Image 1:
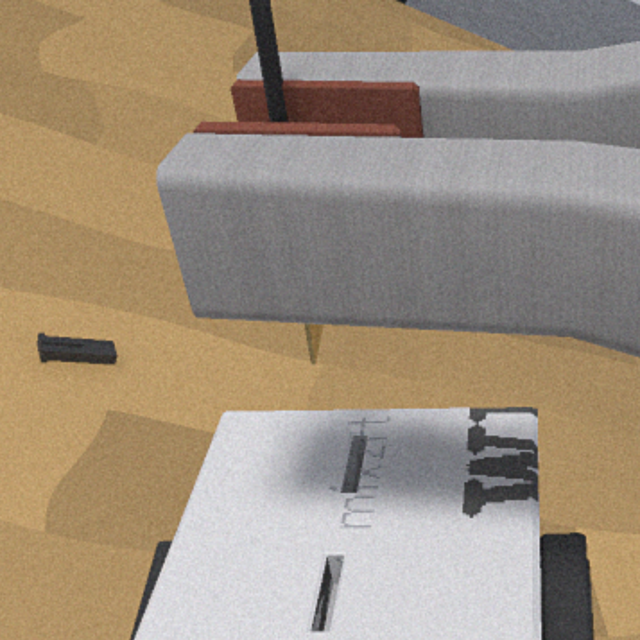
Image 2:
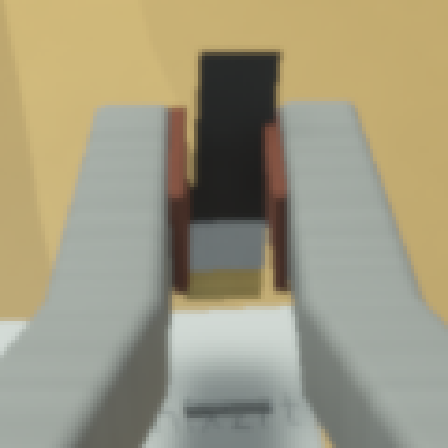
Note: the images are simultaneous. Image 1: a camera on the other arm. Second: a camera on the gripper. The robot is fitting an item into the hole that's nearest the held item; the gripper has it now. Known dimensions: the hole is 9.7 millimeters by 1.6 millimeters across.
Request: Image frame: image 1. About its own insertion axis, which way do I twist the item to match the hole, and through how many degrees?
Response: Clockwise, through 5 degrees.
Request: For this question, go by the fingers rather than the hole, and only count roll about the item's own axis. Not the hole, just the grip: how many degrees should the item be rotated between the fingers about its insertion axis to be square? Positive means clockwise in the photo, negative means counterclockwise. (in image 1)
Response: 8°
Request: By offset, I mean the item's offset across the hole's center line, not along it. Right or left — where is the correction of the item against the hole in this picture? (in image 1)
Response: Right
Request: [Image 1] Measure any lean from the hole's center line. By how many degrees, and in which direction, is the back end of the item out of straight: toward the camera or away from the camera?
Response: 5°, away from the camera
